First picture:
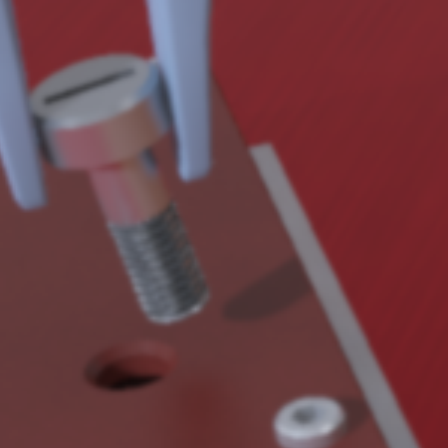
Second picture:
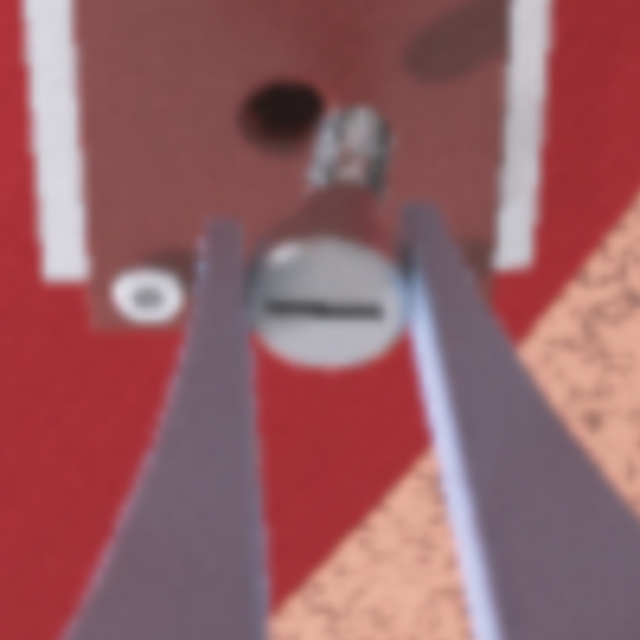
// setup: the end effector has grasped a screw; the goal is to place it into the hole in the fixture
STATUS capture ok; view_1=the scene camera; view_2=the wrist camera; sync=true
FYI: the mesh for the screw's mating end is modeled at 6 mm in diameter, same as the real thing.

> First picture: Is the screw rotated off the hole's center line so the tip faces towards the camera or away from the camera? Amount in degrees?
Away, 1°

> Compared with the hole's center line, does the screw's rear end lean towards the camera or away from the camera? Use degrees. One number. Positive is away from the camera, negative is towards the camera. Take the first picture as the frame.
-1

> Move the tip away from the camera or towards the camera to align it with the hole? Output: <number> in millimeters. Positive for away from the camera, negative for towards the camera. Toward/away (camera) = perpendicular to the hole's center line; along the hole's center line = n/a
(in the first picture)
-1

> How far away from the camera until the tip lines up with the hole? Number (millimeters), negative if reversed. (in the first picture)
-1
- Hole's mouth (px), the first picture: [130, 365]
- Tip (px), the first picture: [178, 304]
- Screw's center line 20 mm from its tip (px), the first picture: [99, 110]
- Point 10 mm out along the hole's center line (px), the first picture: [107, 267]
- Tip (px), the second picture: [355, 136]
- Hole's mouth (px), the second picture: [288, 117]
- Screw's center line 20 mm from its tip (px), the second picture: [328, 289]
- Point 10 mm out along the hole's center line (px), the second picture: [291, 185]
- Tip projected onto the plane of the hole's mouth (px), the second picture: [352, 107]
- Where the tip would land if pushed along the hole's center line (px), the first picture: [187, 347]
